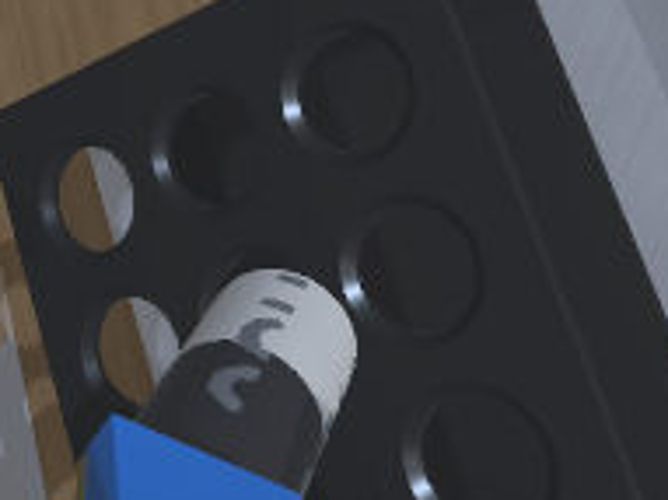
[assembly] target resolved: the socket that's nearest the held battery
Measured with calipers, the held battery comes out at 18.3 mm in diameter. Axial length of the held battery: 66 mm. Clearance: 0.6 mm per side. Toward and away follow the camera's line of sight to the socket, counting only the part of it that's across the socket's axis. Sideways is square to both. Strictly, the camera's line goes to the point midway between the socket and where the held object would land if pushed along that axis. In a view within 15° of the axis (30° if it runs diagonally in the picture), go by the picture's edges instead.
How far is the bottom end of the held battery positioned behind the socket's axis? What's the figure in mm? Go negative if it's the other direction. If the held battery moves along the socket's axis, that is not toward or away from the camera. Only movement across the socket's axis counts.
-0.7

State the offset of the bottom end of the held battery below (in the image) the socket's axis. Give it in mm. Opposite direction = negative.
2.7

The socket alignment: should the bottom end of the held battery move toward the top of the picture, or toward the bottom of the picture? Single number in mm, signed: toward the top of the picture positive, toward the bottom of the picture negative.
2.7
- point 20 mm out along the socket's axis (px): x=349, y=290
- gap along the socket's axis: 41.4 mm

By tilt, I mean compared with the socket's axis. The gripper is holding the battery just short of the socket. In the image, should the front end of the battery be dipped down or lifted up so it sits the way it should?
down

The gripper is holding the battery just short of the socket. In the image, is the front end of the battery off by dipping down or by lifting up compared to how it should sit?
up
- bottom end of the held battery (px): x=282, y=337
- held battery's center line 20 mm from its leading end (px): x=235, y=426
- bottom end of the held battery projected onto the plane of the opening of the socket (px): x=420, y=286
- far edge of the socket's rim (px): x=355, y=289
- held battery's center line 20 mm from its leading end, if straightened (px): x=188, y=372
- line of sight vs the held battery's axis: 31°

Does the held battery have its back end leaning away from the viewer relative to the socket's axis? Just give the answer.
no

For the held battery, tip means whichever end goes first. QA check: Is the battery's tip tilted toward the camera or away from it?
The tip is tilted 8° away from the camera.
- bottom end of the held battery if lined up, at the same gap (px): x=269, y=317
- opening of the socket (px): x=409, y=270
